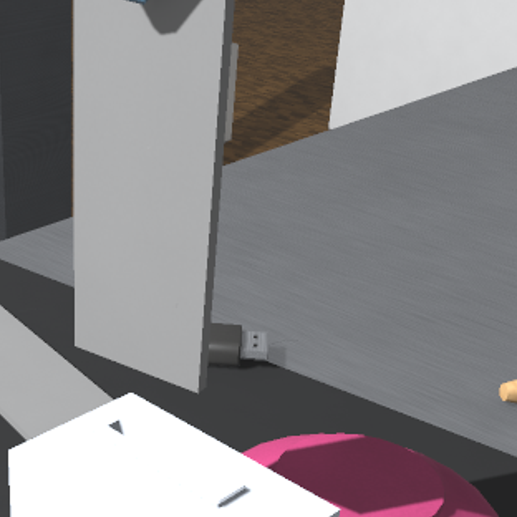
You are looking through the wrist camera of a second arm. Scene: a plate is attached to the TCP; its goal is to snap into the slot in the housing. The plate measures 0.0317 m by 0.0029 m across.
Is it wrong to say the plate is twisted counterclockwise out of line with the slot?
No

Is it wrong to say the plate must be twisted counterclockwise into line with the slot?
Yes

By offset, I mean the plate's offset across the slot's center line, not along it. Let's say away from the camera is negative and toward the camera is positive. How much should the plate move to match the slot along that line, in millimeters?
+7.8 mm

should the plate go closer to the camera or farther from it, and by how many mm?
closer to the camera, 7.8 mm

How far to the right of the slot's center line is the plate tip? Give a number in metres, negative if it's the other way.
-0.0067

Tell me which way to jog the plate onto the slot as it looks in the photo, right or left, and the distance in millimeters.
Right, 6.7 millimeters

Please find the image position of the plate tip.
(137, 366)

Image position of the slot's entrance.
(166, 453)

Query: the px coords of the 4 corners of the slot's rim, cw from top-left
(107, 425), (119, 419), (230, 484), (217, 491)

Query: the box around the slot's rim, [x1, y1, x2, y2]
[107, 419, 230, 491]

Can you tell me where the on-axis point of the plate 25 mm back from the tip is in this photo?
(141, 255)

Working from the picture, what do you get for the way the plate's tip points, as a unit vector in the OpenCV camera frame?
[-0.01, 0.86, 0.52]

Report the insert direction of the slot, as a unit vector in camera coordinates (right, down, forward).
[-0.01, 0.86, 0.52]

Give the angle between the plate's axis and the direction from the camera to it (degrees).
60

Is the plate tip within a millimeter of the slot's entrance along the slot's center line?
no

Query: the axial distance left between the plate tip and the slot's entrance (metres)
0.0163

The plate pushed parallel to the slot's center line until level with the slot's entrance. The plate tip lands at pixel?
(135, 432)
